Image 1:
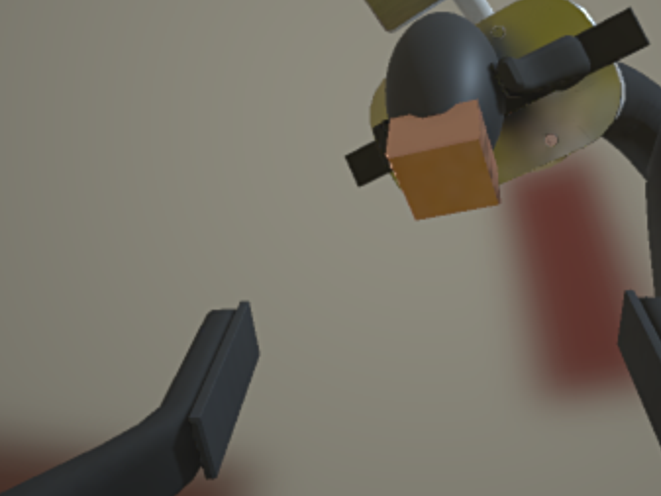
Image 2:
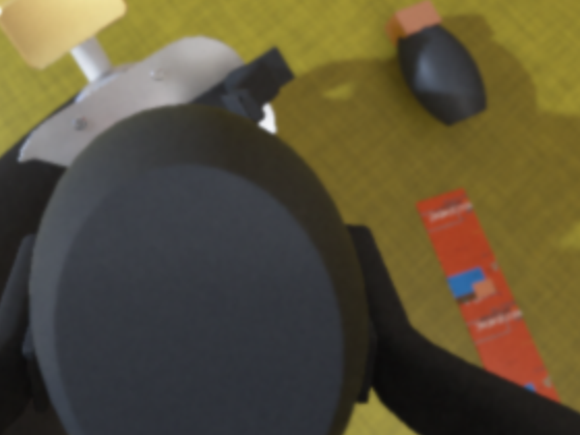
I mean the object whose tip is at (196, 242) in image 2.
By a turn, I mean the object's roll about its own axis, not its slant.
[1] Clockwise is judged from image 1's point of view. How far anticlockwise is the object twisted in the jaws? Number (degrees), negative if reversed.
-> -17
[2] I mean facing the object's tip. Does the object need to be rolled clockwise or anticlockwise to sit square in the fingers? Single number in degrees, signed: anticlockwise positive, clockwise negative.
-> 17
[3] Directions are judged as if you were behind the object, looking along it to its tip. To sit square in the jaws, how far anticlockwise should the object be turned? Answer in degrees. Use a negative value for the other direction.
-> -17
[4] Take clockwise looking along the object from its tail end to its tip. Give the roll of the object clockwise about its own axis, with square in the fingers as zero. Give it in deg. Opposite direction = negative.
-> -17
